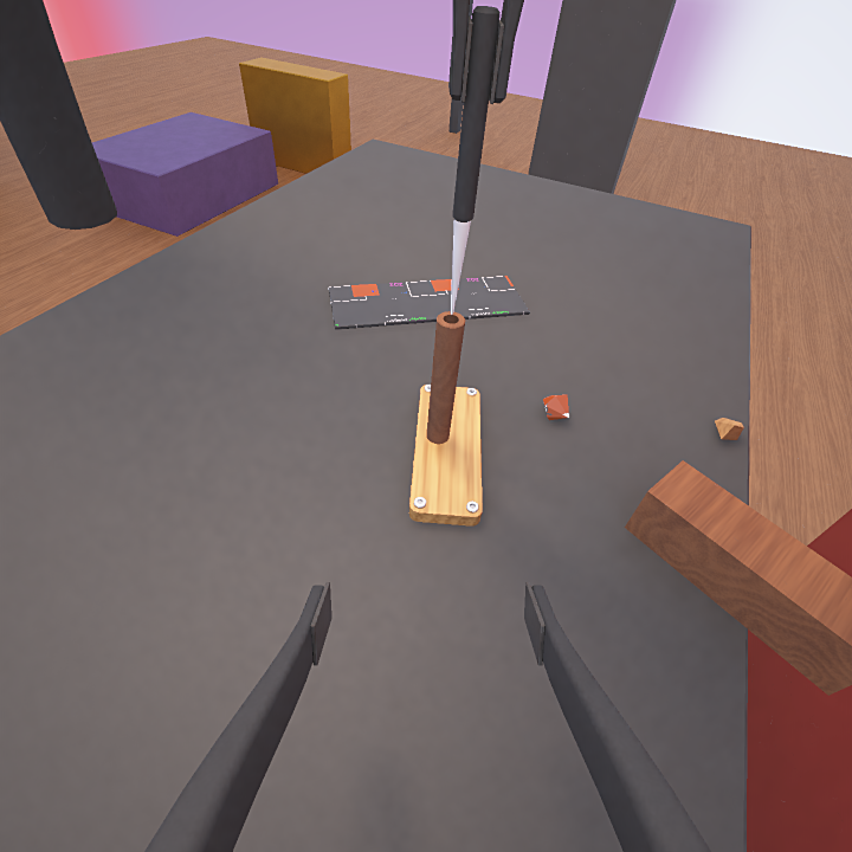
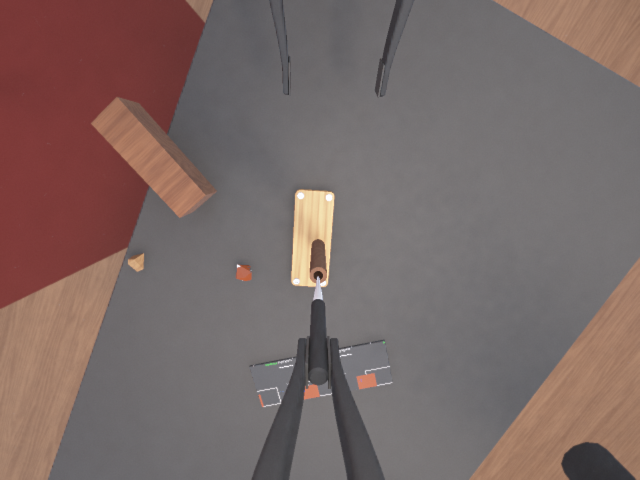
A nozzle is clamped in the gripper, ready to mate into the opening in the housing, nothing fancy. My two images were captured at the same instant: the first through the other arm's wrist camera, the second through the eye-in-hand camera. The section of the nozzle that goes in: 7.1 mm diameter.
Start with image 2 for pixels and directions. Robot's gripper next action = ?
It's lined up and straight, so guide it straight in.
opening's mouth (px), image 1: (451, 319)
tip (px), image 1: (451, 313)
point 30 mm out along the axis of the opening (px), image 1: (457, 261)
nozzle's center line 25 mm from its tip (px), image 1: (457, 265)
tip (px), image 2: (318, 277)
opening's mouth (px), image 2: (318, 275)
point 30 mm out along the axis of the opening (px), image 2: (318, 291)
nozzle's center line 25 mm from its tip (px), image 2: (318, 290)
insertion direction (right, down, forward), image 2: [0.00, -0.25, 0.97]
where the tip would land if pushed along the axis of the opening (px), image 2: (318, 275)
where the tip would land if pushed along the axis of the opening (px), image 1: (451, 319)
